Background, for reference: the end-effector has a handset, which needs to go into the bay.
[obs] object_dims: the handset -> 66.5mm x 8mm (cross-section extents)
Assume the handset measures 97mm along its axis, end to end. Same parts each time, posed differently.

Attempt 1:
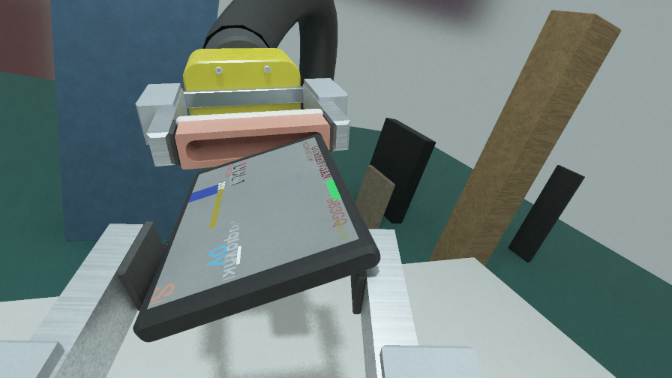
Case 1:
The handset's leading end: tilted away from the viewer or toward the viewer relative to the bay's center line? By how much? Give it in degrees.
5° away

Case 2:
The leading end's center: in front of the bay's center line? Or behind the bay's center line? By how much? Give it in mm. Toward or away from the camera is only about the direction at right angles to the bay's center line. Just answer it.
3 mm behind

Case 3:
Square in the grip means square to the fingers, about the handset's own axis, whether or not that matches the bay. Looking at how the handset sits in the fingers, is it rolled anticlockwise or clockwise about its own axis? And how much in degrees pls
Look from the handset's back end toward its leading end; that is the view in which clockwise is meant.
17° anticlockwise
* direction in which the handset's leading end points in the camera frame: [-0.17, -0.46, 0.87]

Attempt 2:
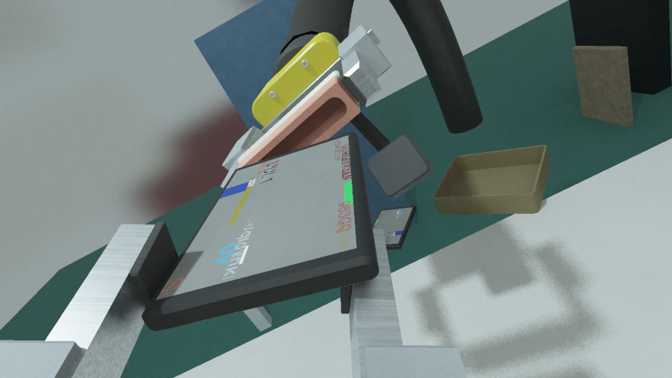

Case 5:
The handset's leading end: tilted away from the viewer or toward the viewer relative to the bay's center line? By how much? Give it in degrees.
2° away

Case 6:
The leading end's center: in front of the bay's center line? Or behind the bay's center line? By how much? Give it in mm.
1 mm behind

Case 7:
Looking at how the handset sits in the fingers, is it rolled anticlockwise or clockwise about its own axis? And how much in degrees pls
21° anticlockwise
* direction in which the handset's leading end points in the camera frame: [0.02, -0.48, 0.88]

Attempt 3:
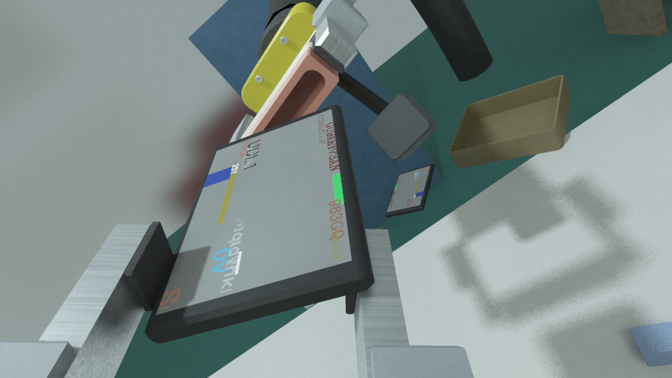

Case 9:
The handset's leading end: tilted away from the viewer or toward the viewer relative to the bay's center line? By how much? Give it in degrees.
4° toward

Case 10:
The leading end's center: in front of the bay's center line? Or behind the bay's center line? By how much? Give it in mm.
3 mm in front

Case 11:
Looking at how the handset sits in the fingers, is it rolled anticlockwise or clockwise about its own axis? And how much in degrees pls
22° anticlockwise
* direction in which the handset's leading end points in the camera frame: [-0.05, -0.63, 0.77]

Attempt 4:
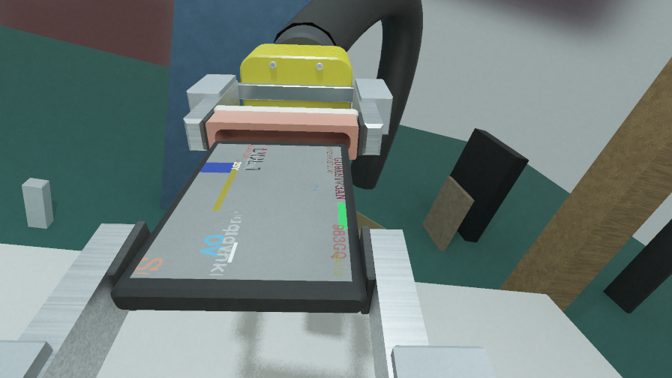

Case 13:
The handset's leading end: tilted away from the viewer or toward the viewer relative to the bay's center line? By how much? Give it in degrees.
0°

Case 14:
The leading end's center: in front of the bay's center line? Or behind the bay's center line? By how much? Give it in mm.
0 mm

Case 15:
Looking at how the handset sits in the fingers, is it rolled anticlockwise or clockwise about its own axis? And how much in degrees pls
0°
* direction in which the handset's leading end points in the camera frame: [-0.01, -0.53, 0.85]

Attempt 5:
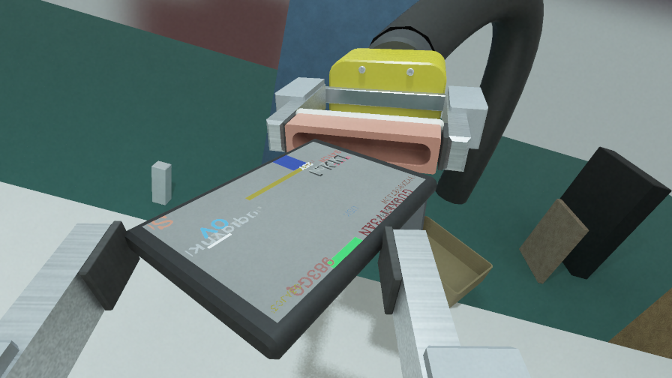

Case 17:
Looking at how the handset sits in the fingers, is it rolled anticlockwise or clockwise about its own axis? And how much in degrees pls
0°
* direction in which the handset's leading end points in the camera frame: [0.59, -0.42, 0.69]

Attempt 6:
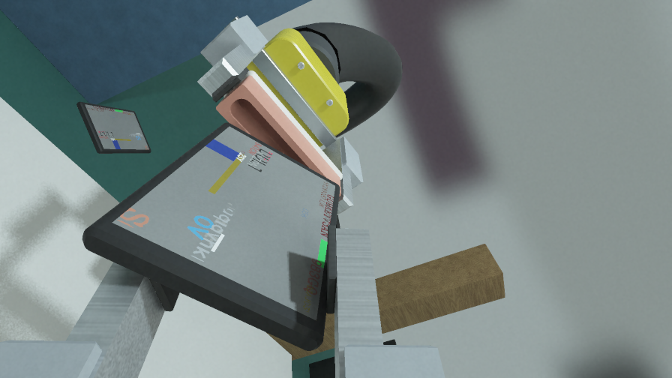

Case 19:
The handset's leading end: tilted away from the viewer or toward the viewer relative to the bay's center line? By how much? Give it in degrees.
4° away

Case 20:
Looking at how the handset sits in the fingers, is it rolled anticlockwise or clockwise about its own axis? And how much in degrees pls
29° clockwise
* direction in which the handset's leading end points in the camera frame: [0.08, -0.45, 0.89]
